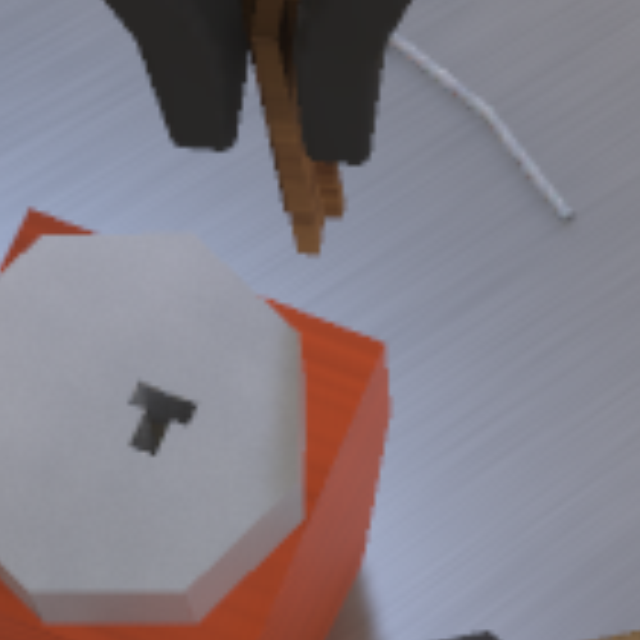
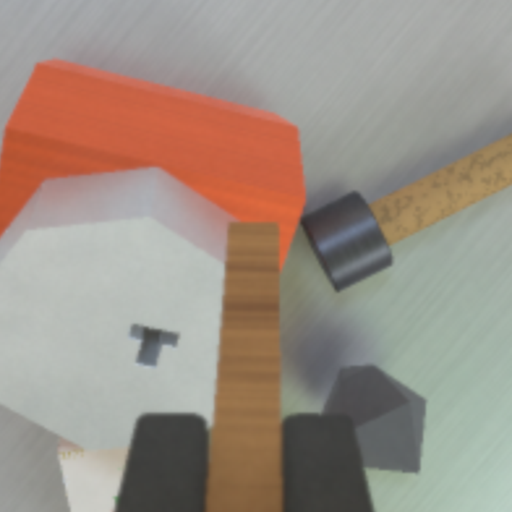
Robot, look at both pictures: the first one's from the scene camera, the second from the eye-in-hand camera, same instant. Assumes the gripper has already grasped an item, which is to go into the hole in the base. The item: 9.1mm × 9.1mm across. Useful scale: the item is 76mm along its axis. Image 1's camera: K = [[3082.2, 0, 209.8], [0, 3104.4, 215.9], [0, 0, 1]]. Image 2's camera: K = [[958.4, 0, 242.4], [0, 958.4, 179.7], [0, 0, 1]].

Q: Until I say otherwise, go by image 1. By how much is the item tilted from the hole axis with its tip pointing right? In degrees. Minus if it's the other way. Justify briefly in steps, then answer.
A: Tip at (312, 227)
50 mm back along its center line: (285, 90)
If it were straight, that would be at (294, 93)
The difference has a component of 8.2 px left
At about 7.14 px/mm, that's 8.2 / 7.14 = 1.1 mm
Its back end leans asin(1.1 / 50) = 1° that way, so its tip points right
=> +1

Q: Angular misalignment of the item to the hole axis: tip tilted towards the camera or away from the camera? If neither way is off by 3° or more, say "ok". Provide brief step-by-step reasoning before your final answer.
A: Tip at (312, 227)
50 mm back along its center line: (285, 90)
If it were straight, that would be at (294, 93)
The difference has a component of 5.0 px away from the camera
At about 6.54 px/mm, that's 5.0 / 6.54 = 0.8 mm
Its back end leans asin(0.8 / 50) = 1° that way, so its tip points towards the camera
=> ok

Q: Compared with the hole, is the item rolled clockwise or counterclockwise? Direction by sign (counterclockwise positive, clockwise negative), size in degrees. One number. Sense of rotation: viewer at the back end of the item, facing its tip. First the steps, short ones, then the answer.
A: Across its tip, its midline runs from (283, 224) to (341, 230)
Matched to the hole, that would run from (285, 217) to (339, 237)
So it's rolled about 15° counterclockwise
=> +15

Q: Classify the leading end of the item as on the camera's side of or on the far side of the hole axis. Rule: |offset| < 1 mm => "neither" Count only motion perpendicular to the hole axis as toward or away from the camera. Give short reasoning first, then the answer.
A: Image 1: tip at (312, 227), hole at (154, 421)
Image 2: tip at (253, 243), hole at (150, 347)
Let g be the gap along the axis, d the offset away from image 1's camera, and s the offset to the right in image 1
s ≈ 30.1 mm
In image 1 it looks 21.3 mm out along the axis: 0.33 g + 0.94 d - 0.09 s = 21.3
In image 2 it looks -20.8 mm out along the axis: 0.63 g - 0.68 d - 0.36 s = -20.8
Solving: g = 8.5 mm, d = 22.5 mm
=> far side
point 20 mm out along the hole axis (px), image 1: (141, 379)
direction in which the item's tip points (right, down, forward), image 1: [0.11, 0.38, 0.92]
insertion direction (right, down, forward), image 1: [0.08, 0.38, 0.92]
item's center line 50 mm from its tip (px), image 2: (246, 440)
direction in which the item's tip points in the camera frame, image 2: [0.03, -0.48, 0.88]
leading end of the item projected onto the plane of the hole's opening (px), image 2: (253, 218)
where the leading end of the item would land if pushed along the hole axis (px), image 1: (315, 248)
